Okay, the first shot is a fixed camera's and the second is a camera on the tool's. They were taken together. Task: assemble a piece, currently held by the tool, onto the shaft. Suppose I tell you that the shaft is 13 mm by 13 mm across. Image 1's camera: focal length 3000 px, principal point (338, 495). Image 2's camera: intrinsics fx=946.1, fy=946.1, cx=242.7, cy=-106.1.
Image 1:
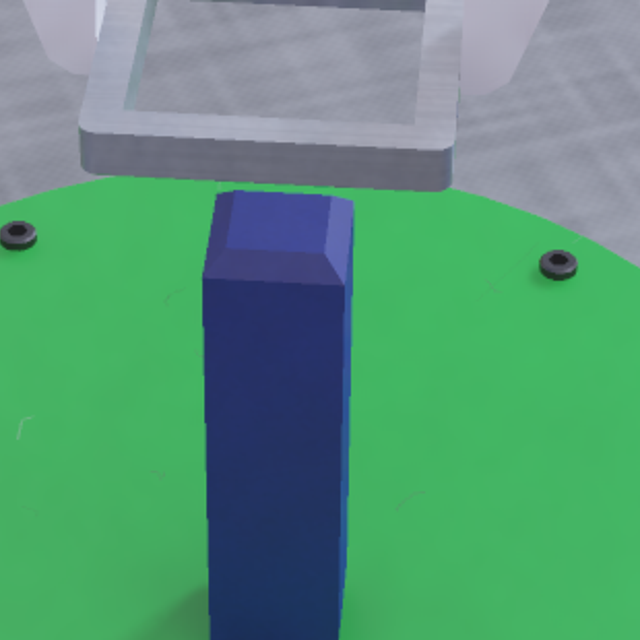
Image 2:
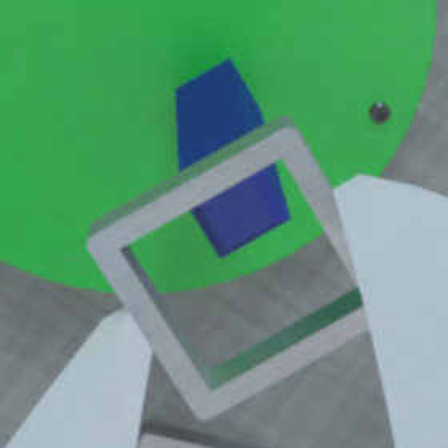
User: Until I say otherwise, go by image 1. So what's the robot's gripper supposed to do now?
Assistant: It's lined up and straight, so guide it straight on.
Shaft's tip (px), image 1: (279, 221)
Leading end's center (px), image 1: (280, 81)
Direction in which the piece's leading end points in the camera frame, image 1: [-0.01, 0.75, 0.66]
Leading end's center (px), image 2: (242, 259)
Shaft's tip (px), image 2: (236, 212)
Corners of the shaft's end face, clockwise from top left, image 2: (197, 204), (248, 175), (275, 221), (225, 250)
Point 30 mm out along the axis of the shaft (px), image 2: (256, 330)
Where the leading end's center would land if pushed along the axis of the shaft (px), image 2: (234, 208)
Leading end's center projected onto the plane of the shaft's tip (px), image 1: (280, 215)
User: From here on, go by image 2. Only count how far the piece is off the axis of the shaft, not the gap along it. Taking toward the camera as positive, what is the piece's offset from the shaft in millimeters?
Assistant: 1 mm
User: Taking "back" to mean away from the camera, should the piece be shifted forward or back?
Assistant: back
